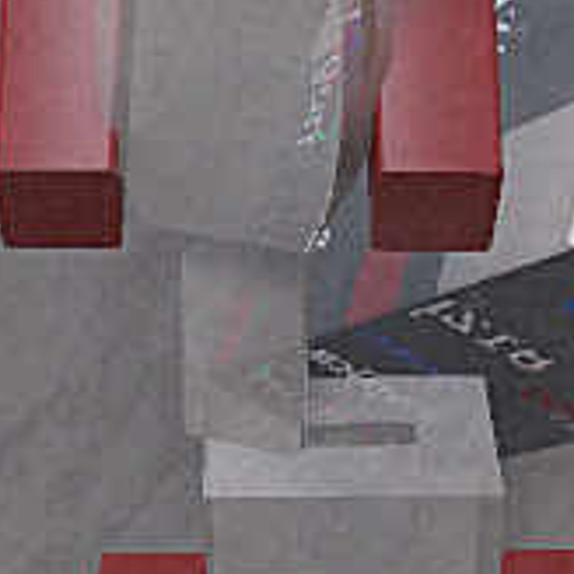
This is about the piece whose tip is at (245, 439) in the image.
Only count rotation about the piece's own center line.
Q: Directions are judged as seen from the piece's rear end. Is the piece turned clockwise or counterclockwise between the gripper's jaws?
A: clockwise
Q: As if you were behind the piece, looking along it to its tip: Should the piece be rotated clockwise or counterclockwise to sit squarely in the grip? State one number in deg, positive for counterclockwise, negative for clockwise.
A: 20
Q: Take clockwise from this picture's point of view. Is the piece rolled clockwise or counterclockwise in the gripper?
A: clockwise
